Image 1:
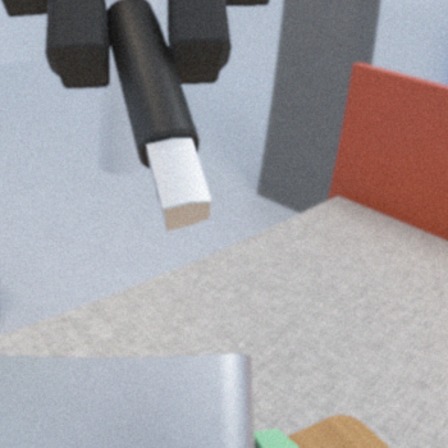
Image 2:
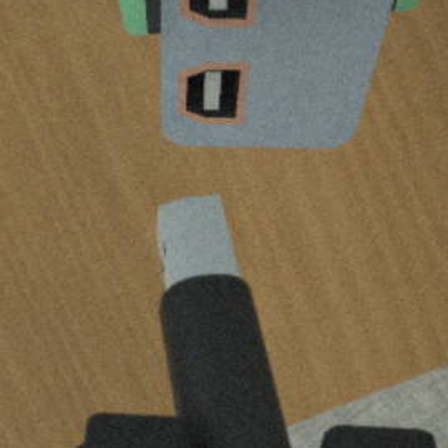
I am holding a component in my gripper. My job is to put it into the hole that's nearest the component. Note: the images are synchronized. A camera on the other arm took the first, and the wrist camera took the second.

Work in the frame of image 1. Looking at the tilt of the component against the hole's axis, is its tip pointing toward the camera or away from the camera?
Toward
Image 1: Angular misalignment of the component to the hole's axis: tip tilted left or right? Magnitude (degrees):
Right, 11 degrees
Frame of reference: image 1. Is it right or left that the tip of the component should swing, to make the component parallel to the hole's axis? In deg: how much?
Left, 11 degrees
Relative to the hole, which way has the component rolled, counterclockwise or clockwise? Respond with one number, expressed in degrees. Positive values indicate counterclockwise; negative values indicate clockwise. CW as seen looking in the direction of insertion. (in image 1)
-3
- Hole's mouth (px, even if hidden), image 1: (172,381)
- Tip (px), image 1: (188,215)
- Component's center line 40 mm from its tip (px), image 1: (135,35)
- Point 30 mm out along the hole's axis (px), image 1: (166,187)
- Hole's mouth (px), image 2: (212,94)
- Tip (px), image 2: (186,217)
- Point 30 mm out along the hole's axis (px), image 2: (211,248)
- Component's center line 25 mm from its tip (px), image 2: (225,404)
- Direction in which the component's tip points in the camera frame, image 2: [-0.12, -0.84, 0.53]
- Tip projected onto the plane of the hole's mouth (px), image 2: (190,94)
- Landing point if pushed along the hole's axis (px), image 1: (194,380)
